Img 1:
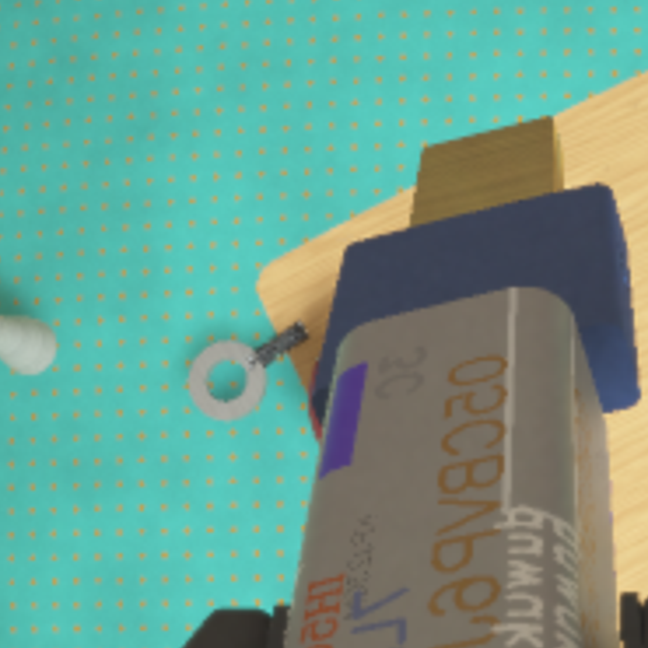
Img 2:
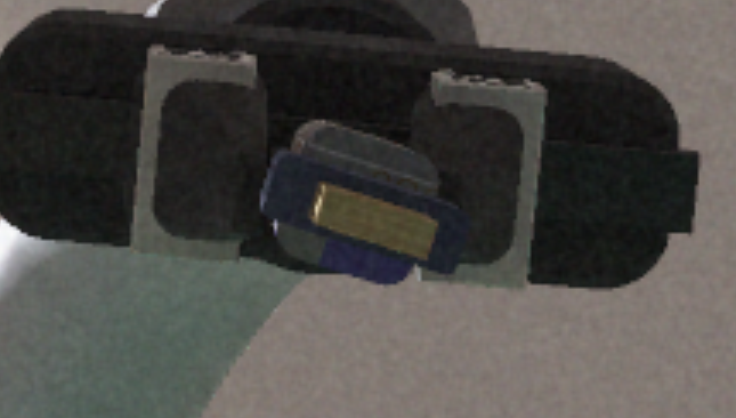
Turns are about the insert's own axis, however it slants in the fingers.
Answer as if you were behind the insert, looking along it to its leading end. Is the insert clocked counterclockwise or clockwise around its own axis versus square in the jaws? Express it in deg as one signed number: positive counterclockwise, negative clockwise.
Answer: 13

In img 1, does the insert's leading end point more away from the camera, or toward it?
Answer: Away

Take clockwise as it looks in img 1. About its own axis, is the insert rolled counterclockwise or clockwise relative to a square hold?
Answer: Counterclockwise
